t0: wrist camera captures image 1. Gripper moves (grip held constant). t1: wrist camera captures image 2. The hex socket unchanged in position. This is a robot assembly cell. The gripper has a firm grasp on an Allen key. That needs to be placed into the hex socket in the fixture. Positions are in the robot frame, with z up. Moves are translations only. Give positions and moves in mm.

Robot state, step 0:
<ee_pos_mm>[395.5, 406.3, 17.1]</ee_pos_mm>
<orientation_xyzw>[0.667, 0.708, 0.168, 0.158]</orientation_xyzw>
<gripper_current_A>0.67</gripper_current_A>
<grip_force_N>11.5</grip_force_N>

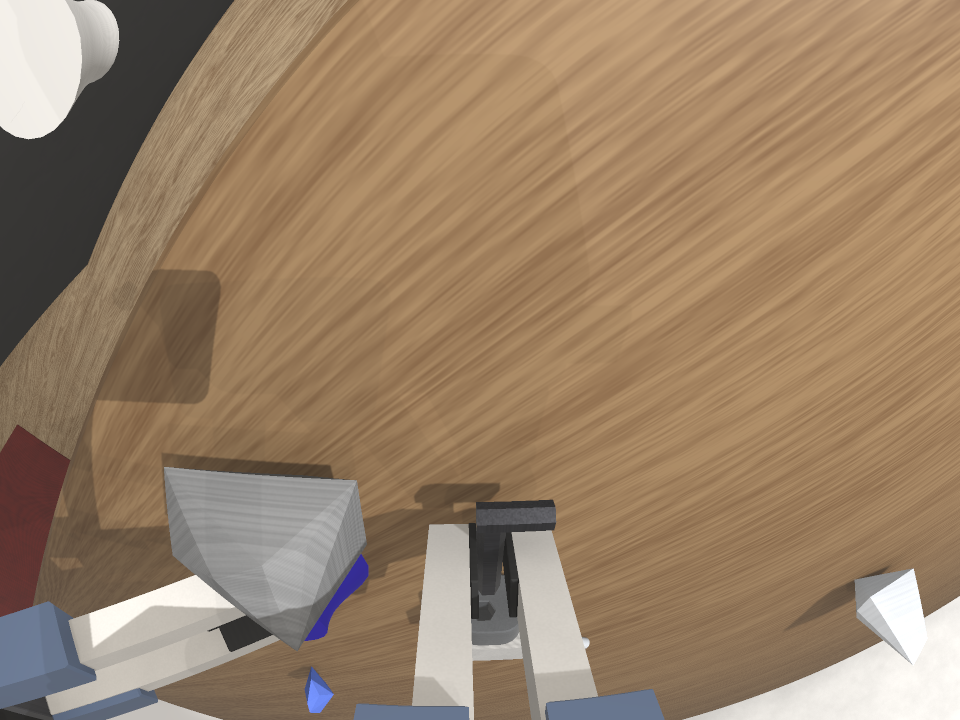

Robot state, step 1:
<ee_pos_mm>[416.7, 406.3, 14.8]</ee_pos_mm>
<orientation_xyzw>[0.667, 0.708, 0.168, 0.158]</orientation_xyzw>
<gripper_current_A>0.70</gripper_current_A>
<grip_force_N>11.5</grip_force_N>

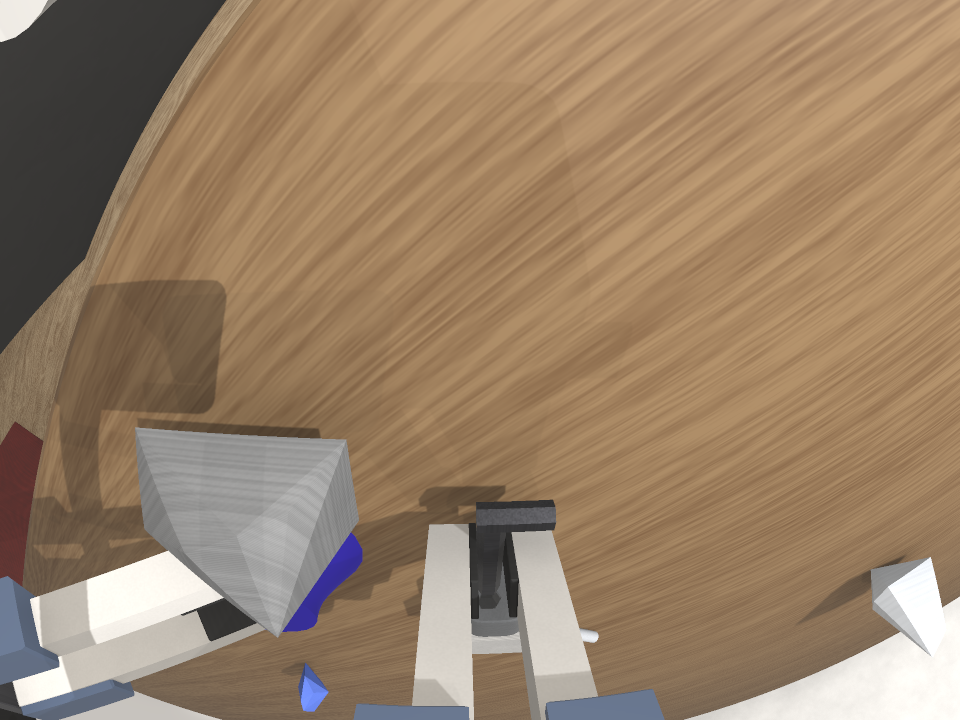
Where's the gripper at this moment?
[416.7, 406.3, 14.8]
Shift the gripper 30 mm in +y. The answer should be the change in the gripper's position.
[0.0, 30.0, 0.0]
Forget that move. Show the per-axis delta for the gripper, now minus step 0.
[21.2, 0.0, -2.3]
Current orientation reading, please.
[0.667, 0.708, 0.168, 0.158]
